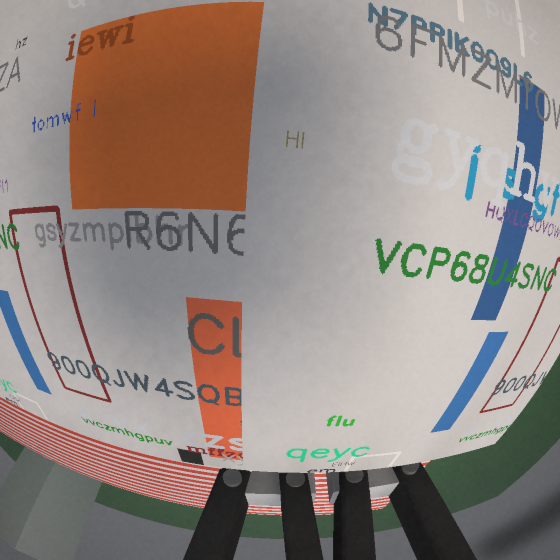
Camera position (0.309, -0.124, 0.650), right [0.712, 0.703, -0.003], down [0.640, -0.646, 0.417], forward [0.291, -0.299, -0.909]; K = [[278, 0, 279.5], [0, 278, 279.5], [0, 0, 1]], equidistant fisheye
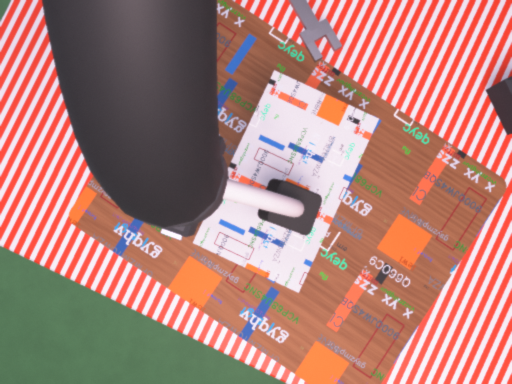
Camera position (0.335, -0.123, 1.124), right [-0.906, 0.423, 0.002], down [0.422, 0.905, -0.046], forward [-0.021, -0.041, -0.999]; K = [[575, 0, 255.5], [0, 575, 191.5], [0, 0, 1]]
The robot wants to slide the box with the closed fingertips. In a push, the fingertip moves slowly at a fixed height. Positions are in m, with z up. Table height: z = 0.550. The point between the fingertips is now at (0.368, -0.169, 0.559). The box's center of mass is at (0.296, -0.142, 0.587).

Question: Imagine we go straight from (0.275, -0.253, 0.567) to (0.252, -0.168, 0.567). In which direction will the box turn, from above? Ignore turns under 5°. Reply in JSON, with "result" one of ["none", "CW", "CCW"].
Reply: {"result": "CW"}
